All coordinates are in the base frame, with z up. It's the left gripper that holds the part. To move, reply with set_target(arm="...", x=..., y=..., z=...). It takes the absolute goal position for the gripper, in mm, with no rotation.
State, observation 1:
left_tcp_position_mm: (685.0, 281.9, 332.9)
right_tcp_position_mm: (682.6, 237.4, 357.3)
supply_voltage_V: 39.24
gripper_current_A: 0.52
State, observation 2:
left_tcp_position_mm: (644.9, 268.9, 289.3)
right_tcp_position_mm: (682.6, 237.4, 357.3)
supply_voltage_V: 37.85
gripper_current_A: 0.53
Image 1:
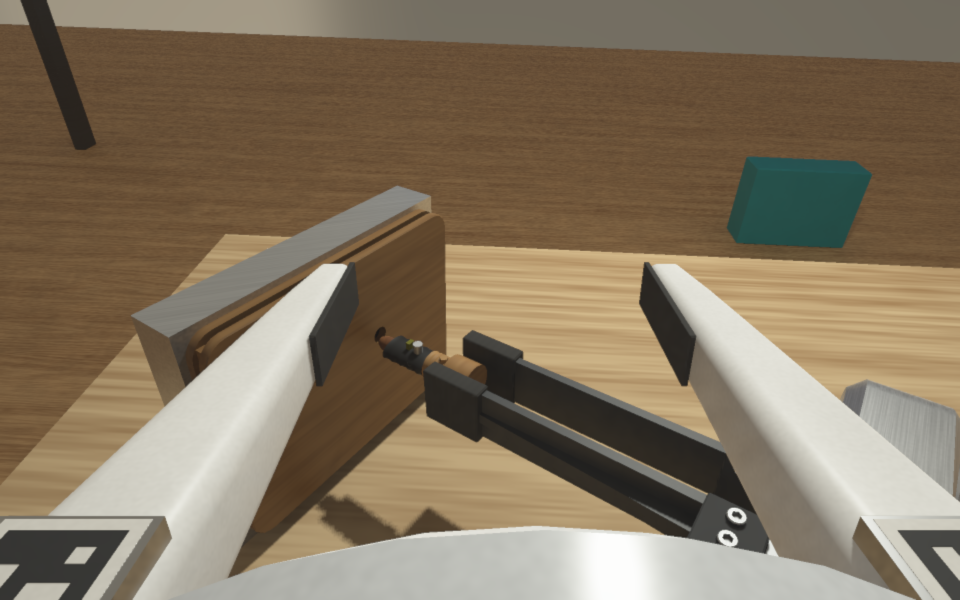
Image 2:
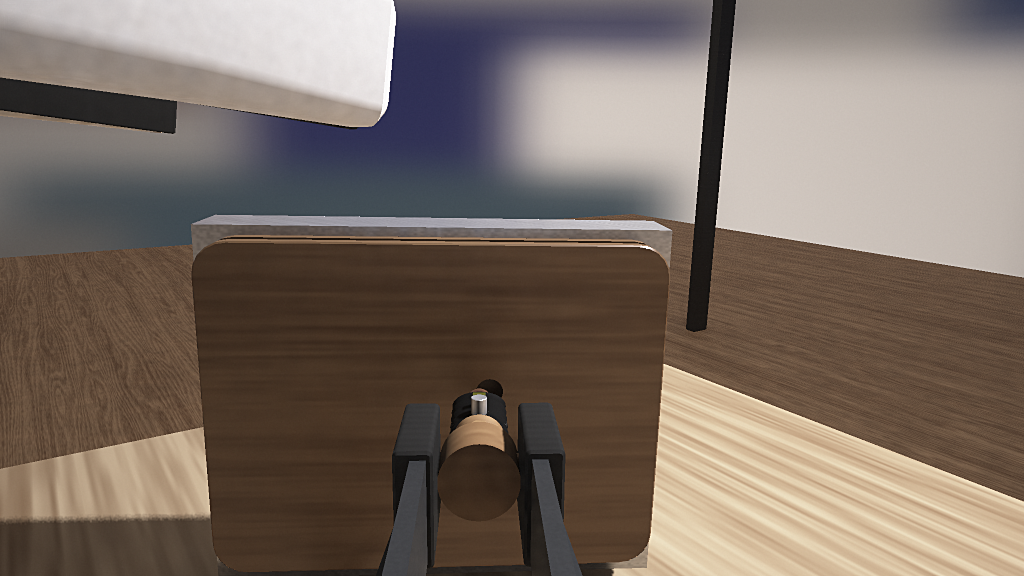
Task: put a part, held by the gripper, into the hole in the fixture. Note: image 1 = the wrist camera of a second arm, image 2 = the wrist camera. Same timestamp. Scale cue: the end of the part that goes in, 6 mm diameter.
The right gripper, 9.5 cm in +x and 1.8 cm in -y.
set_target(arm="right", x=777.6, y=219.4, z=357.3)
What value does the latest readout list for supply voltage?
37.85 V
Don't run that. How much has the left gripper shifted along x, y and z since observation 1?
(-40.1, -13.0, -43.6)
